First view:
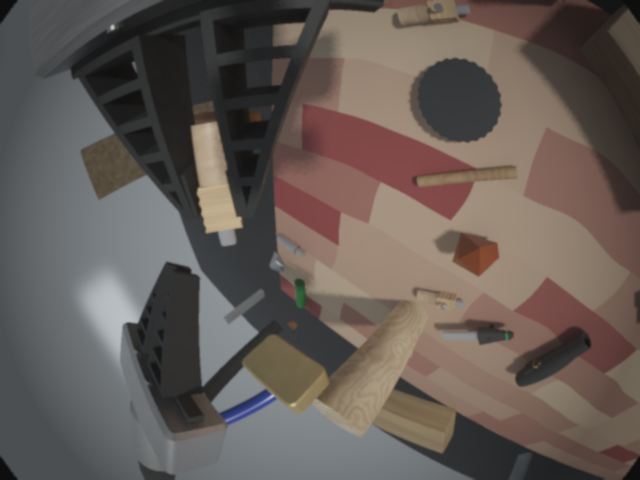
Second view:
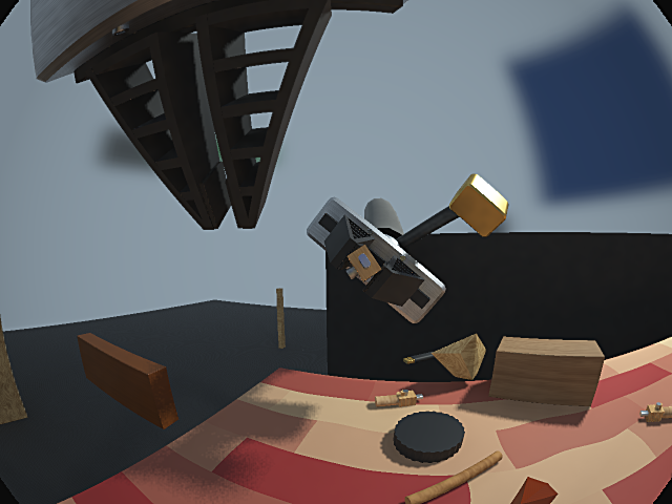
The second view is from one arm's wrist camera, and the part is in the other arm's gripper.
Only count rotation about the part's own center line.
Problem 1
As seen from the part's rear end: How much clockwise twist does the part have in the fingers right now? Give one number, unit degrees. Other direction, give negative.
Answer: -17
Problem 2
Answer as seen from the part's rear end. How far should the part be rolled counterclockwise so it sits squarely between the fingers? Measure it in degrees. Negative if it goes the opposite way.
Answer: -17
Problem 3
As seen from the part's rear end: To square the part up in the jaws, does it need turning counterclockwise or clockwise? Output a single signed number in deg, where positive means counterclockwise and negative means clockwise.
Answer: -17
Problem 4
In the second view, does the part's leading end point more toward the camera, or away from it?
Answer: toward
